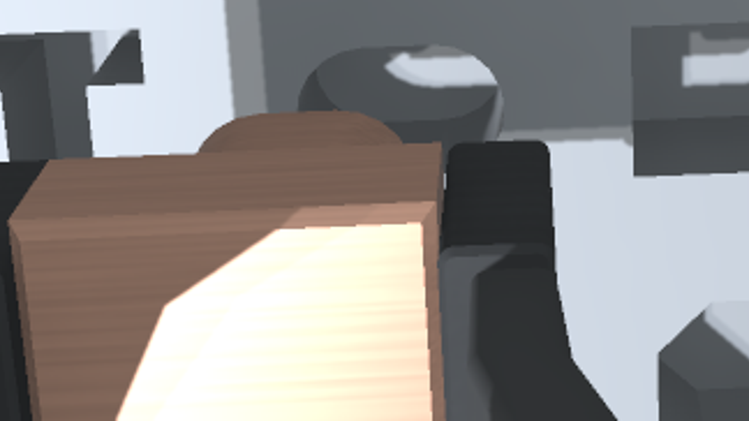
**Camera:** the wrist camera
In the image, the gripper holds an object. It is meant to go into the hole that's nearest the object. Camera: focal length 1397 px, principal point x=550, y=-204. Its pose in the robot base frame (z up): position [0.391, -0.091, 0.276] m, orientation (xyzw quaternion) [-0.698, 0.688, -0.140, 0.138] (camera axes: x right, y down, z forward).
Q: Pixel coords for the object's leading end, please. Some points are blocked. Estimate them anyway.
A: x=304, y=176
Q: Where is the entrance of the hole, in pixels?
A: x=400, y=112
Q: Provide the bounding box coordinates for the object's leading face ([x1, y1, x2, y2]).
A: [207, 117, 401, 234]
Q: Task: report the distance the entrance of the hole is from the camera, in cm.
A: 14.3 cm
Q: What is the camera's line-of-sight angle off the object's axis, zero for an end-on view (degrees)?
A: 28.3°
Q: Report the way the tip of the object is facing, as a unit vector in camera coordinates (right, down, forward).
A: [-0.03, -0.21, 0.98]
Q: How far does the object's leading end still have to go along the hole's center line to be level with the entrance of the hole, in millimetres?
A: 11.7 mm
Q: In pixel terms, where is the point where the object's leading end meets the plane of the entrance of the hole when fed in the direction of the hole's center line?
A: x=321, y=120
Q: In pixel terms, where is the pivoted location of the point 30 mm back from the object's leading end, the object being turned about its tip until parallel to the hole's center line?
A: x=244, y=379
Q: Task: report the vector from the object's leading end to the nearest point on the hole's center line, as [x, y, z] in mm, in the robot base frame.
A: [0.8, -7.9, 0.2]
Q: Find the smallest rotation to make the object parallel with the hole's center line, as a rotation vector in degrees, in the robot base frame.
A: [0, 0, 0]
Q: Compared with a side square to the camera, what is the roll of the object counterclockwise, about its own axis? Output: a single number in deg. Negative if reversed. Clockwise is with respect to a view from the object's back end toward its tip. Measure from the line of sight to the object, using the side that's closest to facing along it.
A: 18.8
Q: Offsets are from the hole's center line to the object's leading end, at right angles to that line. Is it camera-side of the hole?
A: No.
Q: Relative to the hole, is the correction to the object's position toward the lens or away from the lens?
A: Toward the lens
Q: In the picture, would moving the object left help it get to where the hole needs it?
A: No
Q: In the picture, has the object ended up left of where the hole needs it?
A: Yes
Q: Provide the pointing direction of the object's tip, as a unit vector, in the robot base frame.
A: [0.57, 0.04, -0.82]
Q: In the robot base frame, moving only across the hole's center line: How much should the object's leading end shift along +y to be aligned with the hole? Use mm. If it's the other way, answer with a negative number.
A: -7.9
